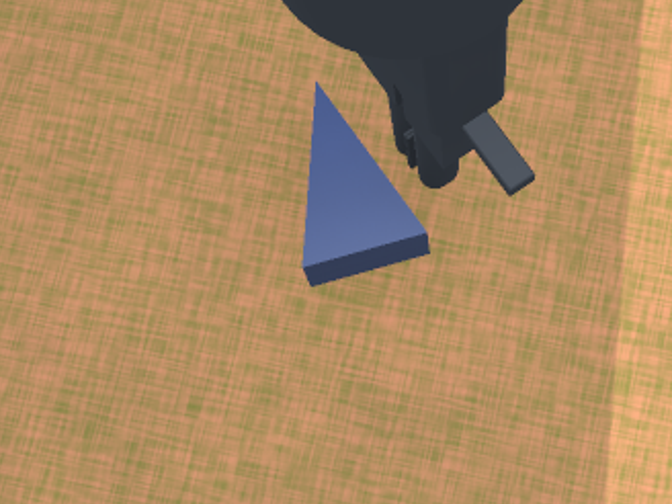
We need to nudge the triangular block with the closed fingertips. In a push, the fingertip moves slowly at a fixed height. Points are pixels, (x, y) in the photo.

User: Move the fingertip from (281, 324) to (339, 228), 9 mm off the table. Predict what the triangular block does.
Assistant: It slides along with almost no turn.
